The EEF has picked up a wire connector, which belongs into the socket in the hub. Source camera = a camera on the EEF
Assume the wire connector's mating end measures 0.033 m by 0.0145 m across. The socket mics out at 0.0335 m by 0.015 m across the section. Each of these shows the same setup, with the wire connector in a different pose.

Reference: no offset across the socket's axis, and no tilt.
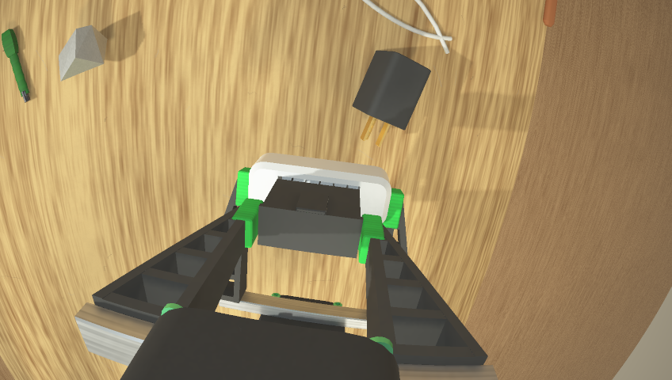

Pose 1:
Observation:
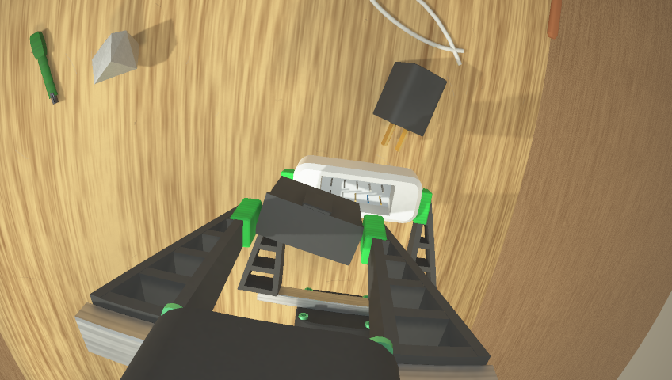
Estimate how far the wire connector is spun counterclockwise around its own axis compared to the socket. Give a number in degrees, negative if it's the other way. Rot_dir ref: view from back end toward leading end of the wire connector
-13

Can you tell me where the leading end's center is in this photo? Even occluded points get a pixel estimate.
(314, 205)

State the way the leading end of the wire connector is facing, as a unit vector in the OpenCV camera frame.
[0.02, -0.27, 0.96]

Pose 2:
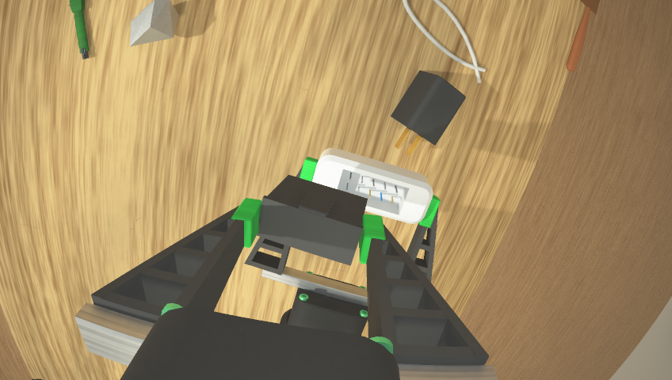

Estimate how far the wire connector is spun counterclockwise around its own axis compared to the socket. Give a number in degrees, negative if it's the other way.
1

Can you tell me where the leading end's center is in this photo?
(323, 202)

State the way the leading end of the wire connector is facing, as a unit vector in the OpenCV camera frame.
[0.17, -0.33, 0.93]

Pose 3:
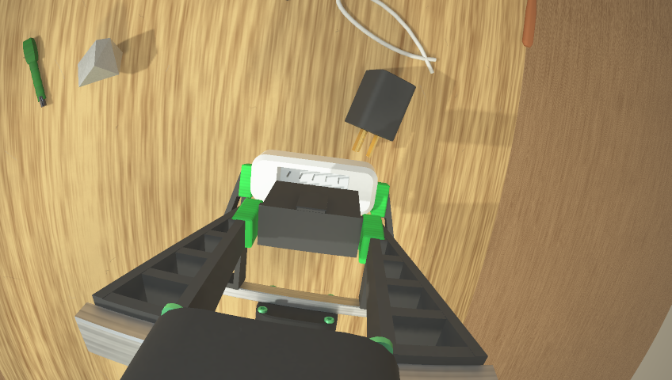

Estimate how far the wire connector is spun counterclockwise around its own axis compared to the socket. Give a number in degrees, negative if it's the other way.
0

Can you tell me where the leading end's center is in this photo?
(315, 202)

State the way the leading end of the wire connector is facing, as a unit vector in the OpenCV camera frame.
[0.03, -0.33, 0.94]

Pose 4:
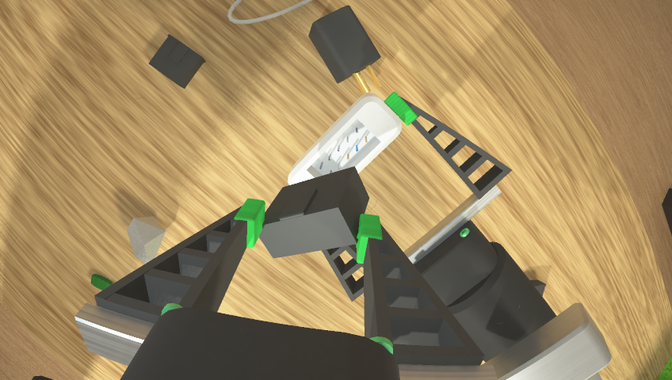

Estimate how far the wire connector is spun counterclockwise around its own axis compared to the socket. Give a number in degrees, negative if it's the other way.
-23

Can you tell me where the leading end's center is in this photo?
(324, 191)

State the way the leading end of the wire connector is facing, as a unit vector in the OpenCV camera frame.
[0.25, -0.53, 0.81]

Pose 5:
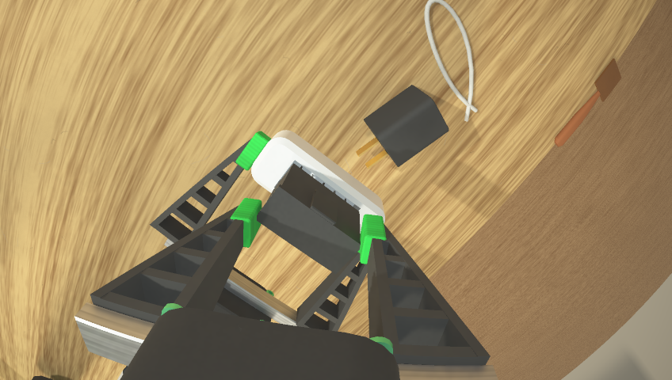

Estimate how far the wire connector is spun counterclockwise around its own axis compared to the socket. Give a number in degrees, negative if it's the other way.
0

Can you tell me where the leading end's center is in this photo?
(316, 200)

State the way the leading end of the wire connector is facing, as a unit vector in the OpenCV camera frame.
[0.04, -0.37, 0.93]

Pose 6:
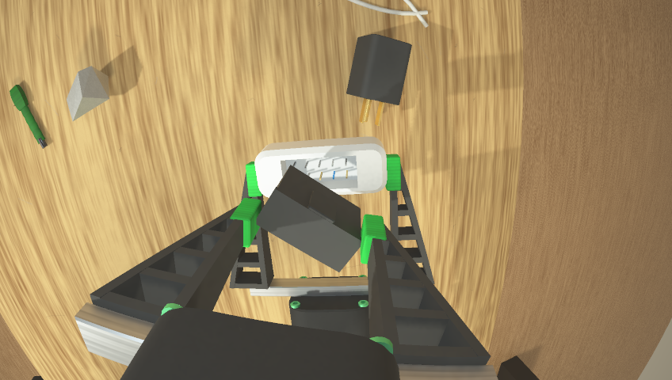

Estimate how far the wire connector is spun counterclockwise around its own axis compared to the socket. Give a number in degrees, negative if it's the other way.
-38

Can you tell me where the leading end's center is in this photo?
(316, 200)

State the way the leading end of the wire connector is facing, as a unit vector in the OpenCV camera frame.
[0.05, -0.37, 0.93]
